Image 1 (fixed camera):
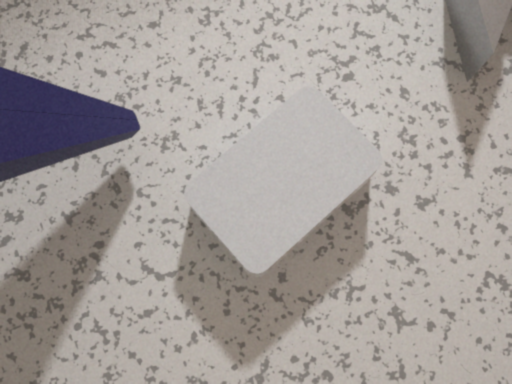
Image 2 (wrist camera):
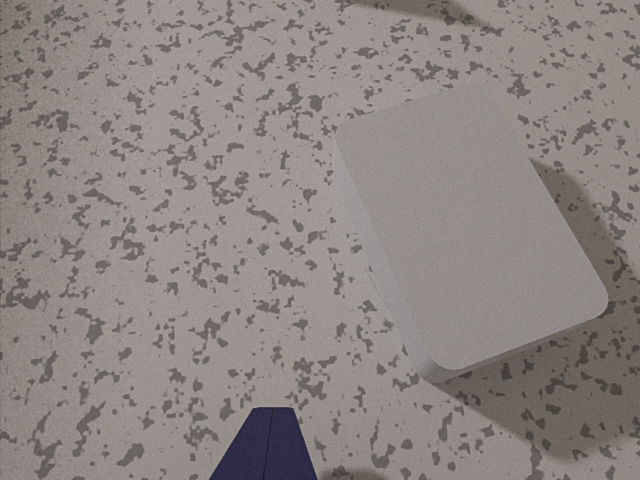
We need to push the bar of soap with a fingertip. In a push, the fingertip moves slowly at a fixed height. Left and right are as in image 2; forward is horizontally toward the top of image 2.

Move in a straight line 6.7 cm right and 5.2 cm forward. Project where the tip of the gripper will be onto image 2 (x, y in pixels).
[502, 234]

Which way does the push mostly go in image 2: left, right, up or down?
right

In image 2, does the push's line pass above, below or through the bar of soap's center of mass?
Below it

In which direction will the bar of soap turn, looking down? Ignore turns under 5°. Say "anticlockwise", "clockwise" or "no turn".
anticlockwise

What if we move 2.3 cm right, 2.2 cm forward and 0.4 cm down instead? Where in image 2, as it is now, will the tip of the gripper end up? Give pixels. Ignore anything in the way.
[357, 337]

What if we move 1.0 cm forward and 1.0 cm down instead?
[277, 383]

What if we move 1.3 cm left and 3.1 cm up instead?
[199, 404]
